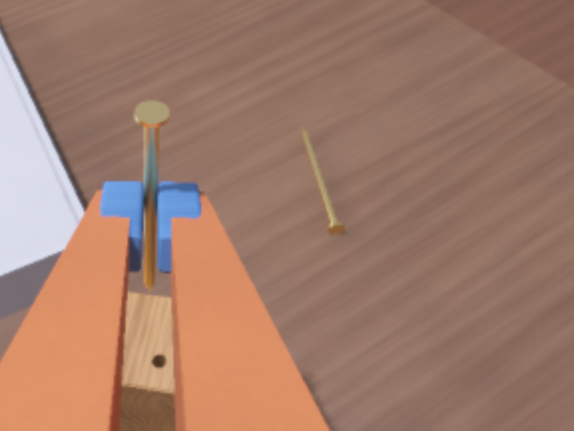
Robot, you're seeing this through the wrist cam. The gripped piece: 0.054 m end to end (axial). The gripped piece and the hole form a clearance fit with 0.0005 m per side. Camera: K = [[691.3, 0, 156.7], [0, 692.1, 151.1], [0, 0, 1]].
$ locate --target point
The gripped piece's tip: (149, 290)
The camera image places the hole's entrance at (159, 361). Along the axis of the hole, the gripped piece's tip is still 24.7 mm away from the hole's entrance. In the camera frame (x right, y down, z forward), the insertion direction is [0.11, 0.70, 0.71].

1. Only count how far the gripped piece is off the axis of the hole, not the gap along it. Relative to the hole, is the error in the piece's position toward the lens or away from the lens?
Away from the lens
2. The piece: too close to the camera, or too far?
Too far
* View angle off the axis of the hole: 28.2°
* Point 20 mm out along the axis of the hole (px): (149, 319)
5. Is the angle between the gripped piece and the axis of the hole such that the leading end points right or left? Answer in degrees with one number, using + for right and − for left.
-7.3
